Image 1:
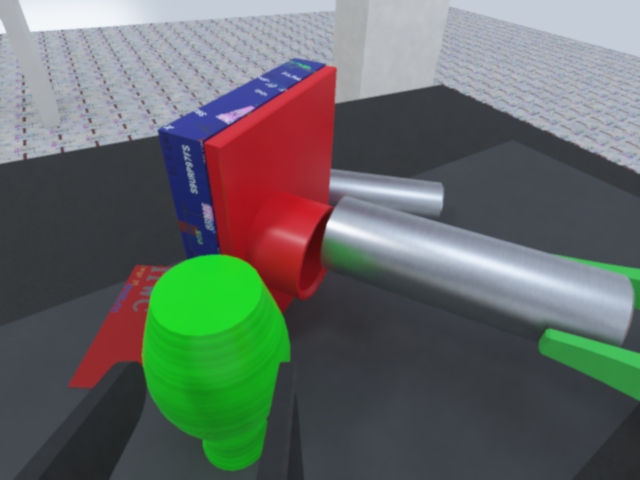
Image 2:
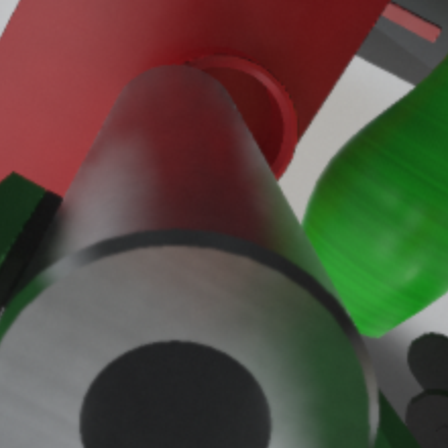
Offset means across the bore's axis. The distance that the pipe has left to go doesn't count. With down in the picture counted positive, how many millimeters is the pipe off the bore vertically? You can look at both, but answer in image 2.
-1.9 mm

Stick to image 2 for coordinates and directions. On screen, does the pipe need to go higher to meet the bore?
No

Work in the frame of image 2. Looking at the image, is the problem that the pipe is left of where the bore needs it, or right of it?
It's left of it.

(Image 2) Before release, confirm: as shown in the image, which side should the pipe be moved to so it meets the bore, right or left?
Right

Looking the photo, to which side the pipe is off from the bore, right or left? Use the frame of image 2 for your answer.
Left
